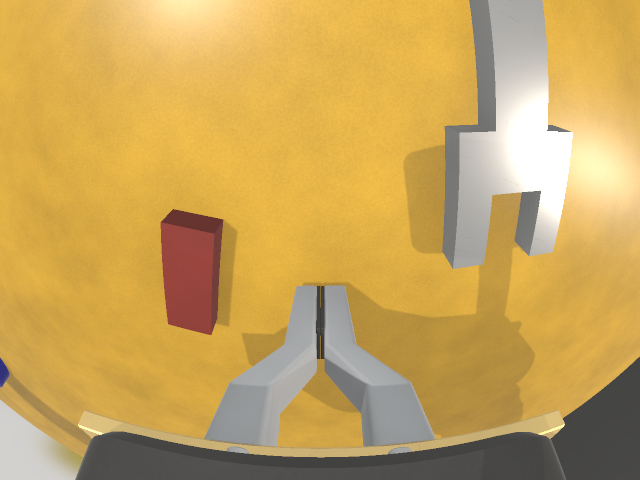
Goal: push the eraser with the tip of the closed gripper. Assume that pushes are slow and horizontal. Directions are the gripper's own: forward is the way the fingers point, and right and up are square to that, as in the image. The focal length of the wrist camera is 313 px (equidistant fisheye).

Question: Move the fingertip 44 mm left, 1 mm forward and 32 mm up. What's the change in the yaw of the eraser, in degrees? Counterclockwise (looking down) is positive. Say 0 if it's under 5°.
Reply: 34

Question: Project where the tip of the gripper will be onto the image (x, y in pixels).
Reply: (198, 233)
